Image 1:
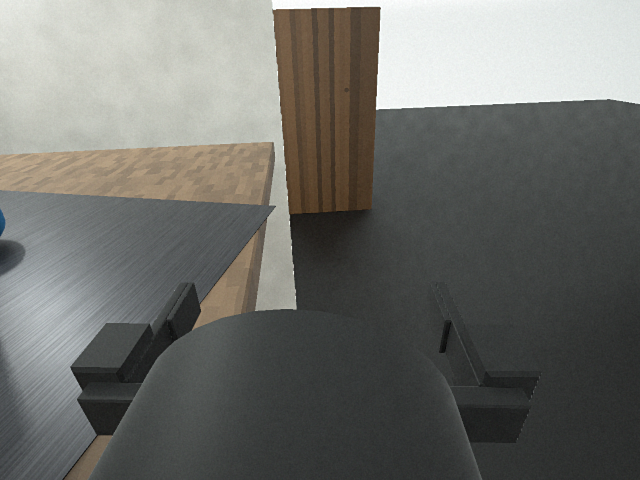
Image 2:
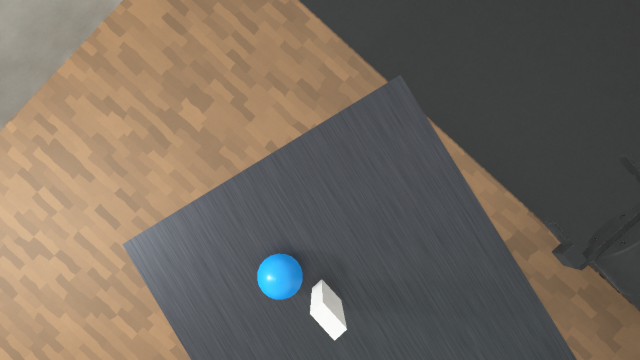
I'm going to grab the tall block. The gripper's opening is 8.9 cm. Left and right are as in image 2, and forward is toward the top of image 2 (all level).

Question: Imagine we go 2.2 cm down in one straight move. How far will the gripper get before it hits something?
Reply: About 1.0 cm
